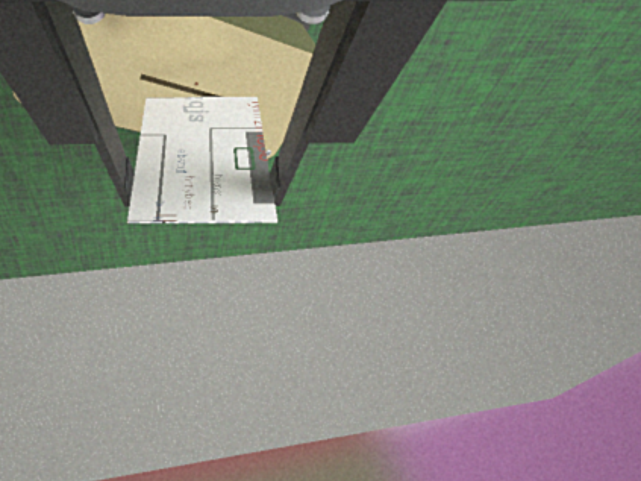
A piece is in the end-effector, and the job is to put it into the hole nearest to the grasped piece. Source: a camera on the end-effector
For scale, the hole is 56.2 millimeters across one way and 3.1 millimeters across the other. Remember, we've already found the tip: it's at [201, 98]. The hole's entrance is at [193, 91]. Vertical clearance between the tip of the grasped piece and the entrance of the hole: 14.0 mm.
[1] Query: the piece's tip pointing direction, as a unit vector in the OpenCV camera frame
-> [-0.01, -0.75, 0.66]

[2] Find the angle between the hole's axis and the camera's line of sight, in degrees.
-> 33

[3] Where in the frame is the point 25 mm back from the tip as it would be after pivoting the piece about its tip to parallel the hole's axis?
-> [211, 129]

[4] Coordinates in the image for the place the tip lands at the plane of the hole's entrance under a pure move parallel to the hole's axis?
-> [196, 82]

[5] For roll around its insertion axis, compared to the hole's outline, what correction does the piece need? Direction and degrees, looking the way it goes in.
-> Clockwise 23°

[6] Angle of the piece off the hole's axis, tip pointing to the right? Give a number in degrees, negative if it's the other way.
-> +9

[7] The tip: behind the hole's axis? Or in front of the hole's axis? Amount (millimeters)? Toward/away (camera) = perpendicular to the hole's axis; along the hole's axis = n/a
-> 4 mm in front

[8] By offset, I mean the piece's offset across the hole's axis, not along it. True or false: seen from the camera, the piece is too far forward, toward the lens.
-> True

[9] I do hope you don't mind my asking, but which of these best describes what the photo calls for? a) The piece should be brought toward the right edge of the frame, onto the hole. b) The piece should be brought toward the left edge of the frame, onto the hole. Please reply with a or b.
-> b

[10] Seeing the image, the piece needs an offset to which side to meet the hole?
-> The left

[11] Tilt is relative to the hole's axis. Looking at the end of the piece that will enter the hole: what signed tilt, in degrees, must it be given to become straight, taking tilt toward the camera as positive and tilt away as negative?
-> 6°

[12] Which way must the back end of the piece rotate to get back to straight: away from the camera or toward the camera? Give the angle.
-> Away from the camera, 6°

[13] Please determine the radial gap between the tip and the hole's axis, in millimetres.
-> 5
